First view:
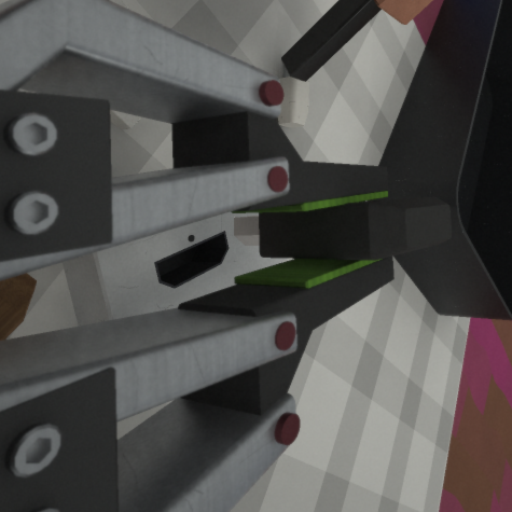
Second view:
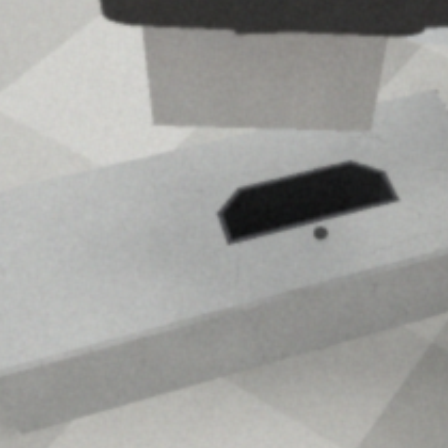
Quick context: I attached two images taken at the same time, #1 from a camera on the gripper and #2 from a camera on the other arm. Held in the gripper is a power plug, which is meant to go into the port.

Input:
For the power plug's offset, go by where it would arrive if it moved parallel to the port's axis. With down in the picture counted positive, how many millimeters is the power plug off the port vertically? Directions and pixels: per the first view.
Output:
-9.3 mm
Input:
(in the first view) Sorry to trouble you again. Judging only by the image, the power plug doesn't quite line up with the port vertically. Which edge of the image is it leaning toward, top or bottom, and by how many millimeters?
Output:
Top, 9.3 mm
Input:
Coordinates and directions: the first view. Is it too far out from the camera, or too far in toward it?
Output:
Too far out from the camera, 3.1 mm.
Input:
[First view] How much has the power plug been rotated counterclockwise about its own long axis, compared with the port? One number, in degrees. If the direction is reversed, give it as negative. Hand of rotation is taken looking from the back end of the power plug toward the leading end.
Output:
-15
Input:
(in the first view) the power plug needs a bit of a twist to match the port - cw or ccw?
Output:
ccw
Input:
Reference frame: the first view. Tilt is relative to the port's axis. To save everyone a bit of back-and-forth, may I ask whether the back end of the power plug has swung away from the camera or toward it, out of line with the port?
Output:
Toward
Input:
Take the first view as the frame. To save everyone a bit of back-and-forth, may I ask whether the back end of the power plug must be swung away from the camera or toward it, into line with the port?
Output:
Away
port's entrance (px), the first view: (195, 260)
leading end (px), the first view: (268, 228)
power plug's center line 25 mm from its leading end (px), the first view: (333, 226)
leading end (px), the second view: (262, 104)
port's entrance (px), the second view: (305, 197)
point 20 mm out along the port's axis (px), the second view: (299, 81)
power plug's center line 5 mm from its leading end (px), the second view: (264, 67)
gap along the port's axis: 24.5 mm
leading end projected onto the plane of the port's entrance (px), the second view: (276, 248)
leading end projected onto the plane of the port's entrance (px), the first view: (208, 229)
